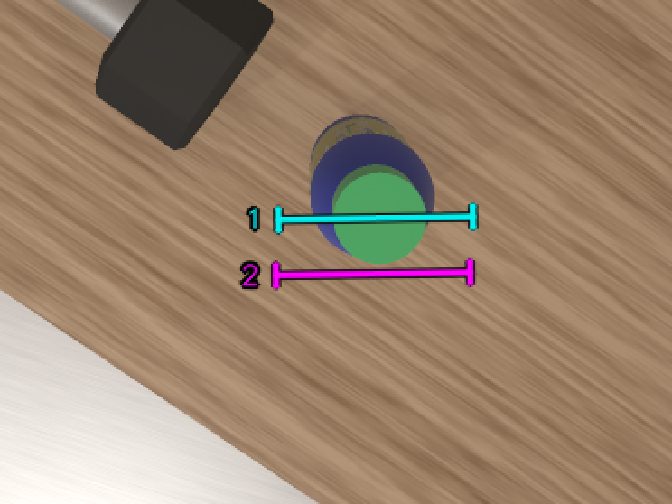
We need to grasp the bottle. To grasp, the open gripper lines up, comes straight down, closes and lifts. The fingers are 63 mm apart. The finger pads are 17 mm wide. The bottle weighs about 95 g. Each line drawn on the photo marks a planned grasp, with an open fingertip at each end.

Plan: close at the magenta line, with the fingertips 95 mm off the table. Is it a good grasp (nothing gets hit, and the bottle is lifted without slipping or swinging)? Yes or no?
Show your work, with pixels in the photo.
Open fingertips: [275, 275] and [470, 272]
Way in: clear.
The fingers overlap it by 19 mm from their tips.
They meet a corner or a slope.
That's too steep for friction to hold.
Answer: No
